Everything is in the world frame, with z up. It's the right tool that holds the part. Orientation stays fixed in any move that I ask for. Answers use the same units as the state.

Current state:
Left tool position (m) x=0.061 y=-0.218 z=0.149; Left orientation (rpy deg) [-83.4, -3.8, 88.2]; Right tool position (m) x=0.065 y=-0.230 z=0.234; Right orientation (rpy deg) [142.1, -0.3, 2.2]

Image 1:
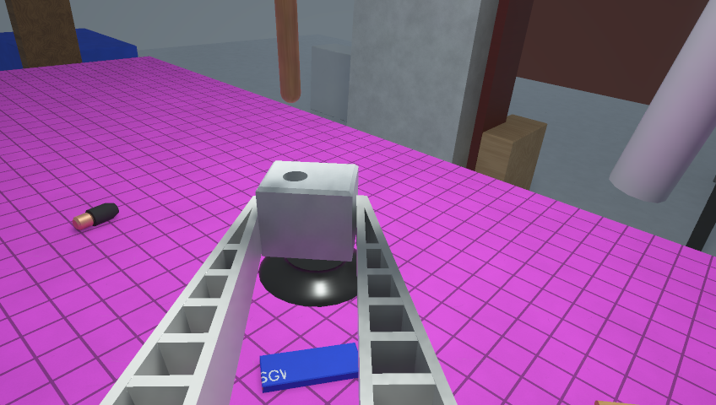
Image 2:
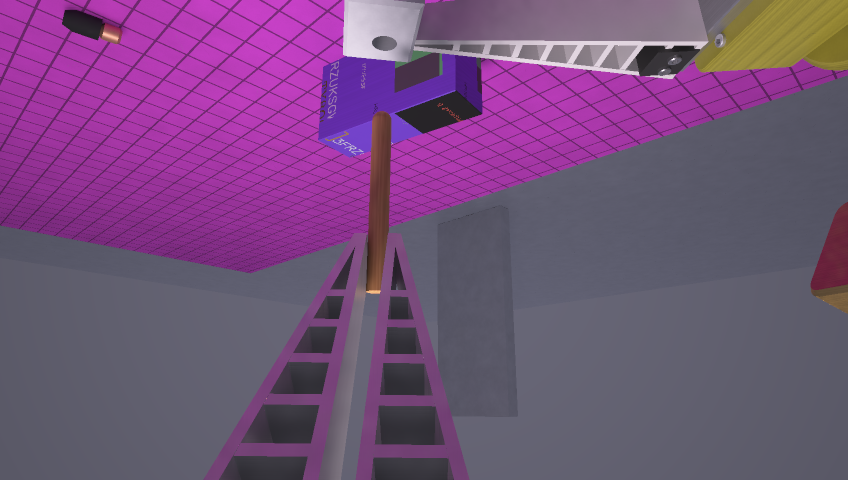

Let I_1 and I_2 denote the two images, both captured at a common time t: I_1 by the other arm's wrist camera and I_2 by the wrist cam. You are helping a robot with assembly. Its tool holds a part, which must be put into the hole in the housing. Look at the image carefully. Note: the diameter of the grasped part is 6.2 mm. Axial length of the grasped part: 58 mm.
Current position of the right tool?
x=0.065 y=-0.230 z=0.234
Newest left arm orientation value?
[-83.4, -3.8, 88.2]
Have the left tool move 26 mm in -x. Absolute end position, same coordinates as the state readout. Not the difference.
x=0.035 y=-0.218 z=0.149
